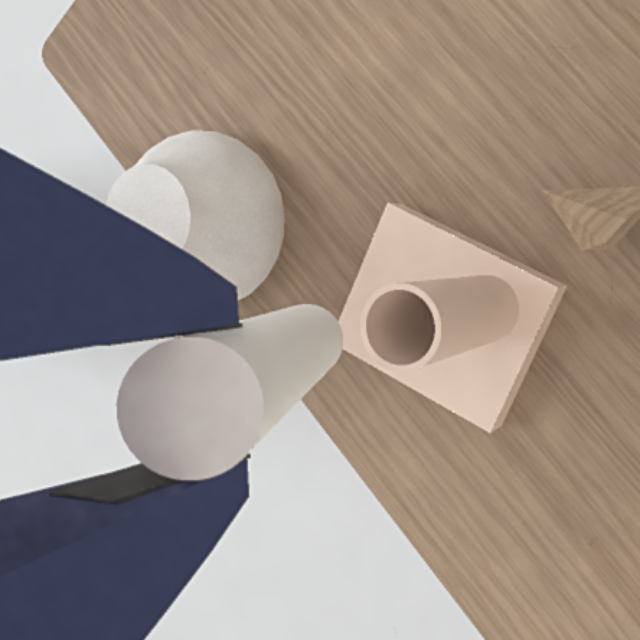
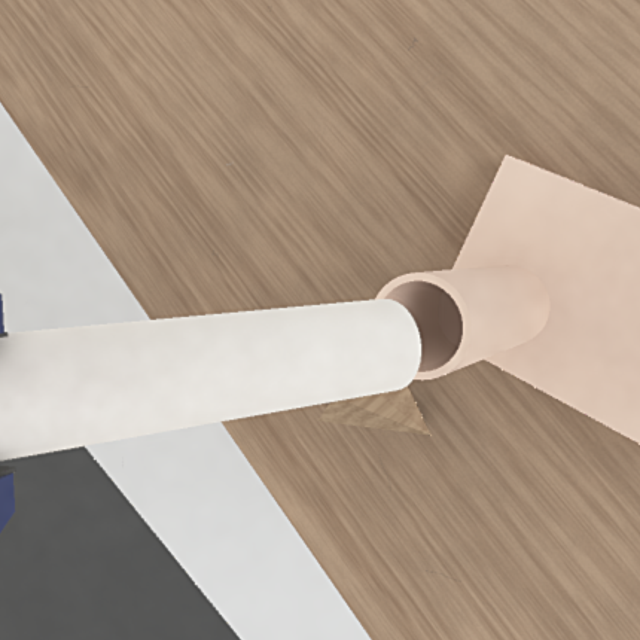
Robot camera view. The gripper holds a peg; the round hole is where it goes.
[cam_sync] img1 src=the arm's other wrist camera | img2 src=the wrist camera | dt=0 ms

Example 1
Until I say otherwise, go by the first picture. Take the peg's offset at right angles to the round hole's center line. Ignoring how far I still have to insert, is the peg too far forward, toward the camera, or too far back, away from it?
It's too far back.
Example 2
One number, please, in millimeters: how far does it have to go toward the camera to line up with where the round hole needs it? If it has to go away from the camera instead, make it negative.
+7.8 mm
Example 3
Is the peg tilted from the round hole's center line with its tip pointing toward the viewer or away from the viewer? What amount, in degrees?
away, 23°
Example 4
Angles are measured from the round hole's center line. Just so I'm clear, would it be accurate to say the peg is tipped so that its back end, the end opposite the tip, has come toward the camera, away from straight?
Yes
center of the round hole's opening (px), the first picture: (399, 327)
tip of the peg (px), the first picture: (306, 340)
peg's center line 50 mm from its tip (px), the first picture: (263, 365)
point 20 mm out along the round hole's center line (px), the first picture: (366, 334)
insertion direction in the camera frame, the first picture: [0.33, -0.04, 0.94]
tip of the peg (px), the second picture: (387, 344)
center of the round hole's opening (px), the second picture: (418, 326)
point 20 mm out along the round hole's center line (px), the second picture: (383, 334)
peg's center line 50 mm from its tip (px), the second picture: (154, 375)
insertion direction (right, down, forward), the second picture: [0.54, -0.05, 0.84]
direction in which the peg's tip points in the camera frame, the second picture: [0.83, -0.06, 0.55]
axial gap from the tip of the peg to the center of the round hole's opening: 36.1 mm
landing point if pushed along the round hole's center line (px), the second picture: (450, 328)
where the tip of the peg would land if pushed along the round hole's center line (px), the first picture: (374, 326)
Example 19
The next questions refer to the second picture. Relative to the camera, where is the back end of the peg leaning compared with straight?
Away from the camera
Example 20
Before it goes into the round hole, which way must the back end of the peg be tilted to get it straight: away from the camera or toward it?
The back end must be tilted 23° toward the camera.
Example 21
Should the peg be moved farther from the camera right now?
Yes
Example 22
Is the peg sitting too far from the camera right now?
No
